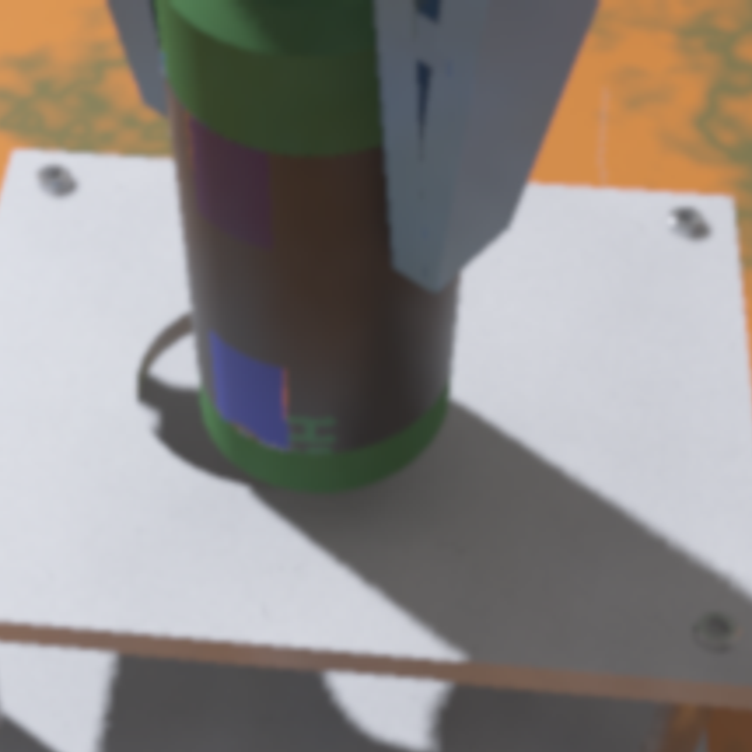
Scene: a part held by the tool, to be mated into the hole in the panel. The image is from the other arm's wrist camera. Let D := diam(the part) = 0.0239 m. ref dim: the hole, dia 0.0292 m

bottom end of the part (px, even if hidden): [325, 405]
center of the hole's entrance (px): [279, 385]
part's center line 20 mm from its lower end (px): [323, 253]
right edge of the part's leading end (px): [427, 406]
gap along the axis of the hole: 3 mm
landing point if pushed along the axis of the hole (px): [323, 428]

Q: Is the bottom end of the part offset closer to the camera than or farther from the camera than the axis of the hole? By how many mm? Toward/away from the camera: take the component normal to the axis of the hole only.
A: 6 mm closer

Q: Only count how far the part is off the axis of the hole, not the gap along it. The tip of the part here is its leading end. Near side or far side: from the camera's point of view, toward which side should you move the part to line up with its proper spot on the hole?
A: Far side

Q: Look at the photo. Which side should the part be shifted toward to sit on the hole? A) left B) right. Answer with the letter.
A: A

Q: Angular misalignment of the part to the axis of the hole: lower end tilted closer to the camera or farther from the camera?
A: farther

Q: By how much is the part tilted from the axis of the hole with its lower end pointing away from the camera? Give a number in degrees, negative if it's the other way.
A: 8
